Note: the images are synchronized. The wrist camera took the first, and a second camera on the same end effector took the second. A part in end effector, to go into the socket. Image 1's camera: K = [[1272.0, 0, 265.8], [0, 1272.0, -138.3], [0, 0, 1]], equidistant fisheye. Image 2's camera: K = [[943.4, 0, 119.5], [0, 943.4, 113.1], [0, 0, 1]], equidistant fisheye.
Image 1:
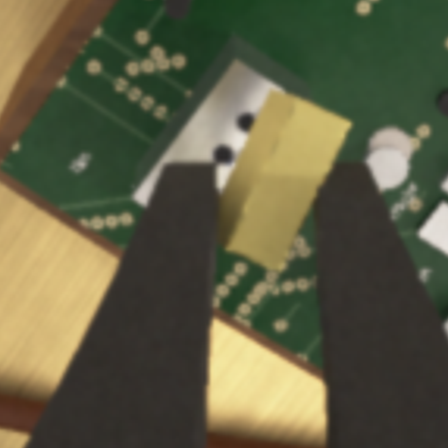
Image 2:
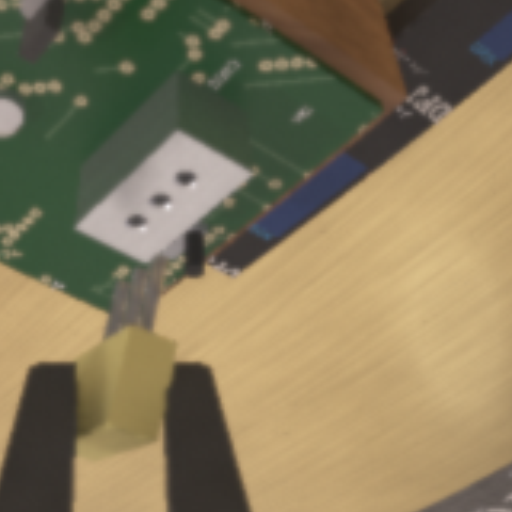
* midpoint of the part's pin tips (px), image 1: [243, 155]
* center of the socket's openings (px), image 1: [223, 156]
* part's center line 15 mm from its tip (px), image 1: [271, 174]
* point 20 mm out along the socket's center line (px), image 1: [225, 222]
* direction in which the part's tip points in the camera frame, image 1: [-0.21, 0.09, 0.97]
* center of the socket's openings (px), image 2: [161, 201]
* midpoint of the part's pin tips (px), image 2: [141, 271]
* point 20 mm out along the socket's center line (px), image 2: [158, 330]
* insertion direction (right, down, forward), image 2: [0.04, -0.66, 0.75]
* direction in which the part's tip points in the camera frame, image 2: [0.21, -0.80, 0.57]
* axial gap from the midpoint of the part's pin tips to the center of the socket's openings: 9 mm
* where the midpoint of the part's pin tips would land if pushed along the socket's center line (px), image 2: [143, 219]
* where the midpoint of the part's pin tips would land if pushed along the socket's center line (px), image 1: [241, 129]
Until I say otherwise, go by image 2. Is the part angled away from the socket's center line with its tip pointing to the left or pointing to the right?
right
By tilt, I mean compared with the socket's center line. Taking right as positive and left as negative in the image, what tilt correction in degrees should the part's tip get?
-10°
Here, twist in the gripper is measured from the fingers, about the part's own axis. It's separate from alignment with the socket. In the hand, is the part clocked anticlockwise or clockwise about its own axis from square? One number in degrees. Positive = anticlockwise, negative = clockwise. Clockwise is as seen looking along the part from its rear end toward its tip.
-26
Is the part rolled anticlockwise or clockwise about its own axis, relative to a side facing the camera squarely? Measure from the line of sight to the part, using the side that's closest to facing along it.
clockwise
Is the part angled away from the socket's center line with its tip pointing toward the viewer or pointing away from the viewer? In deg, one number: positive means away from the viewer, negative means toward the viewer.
-13
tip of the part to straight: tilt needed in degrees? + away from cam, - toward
+13°
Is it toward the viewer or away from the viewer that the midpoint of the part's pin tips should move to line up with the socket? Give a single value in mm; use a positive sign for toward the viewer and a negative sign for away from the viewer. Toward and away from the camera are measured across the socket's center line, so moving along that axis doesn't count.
3
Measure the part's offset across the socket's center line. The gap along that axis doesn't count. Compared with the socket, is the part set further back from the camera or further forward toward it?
Further back
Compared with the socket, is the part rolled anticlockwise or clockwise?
anticlockwise
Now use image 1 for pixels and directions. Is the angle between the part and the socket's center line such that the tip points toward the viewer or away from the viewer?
away
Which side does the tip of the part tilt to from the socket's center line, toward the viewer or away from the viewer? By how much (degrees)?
13° away
